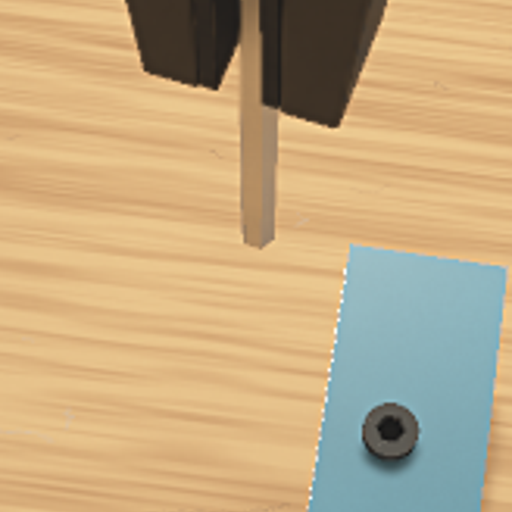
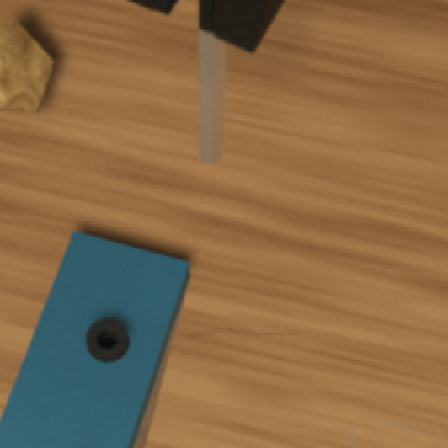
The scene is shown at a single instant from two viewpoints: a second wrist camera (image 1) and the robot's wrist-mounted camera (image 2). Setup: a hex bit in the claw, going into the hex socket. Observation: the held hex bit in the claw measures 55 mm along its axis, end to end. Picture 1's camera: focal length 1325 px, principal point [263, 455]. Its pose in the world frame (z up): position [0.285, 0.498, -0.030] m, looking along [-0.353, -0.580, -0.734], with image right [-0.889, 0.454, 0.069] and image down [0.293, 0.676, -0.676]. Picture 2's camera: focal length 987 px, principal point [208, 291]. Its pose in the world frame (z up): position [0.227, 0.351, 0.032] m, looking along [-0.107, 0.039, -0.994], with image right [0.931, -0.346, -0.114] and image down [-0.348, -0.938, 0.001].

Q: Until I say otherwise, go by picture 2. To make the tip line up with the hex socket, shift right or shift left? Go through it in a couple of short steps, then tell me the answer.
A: Tip at [211, 154], hex socket at [107, 338]
Gap along the axis ≈ 86.1 mm
Pushed straight in, it lands at [210, 332]
Its miss has a component of 103.0 px right
Scale that way ≈ 3.99 px/mm
Offset = 103.0 / 3.99 = 25.8 mm
Answer: left
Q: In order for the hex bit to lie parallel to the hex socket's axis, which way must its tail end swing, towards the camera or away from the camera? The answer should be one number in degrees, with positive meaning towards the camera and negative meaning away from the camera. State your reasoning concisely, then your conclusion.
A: If it were straight, the hex bit would be seen about 31° from end-on
It's seen about 34° from end-on
Its tail end leans 34 - 31 = 3° away from the camera, so its tip points towards the camera
Answer: +3
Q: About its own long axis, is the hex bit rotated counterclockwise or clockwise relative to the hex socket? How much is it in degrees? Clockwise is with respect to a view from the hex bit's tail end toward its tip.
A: clockwise, 10°
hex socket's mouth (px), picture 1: [391, 429]
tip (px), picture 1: [257, 234]
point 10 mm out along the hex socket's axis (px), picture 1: [396, 410]
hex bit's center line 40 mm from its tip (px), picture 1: [259, 58]
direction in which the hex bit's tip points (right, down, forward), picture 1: [-0.01, 0.28, 0.96]
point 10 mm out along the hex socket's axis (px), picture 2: [103, 323]
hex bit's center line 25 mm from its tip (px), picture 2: [212, 60]
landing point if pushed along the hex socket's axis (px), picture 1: [258, 452]
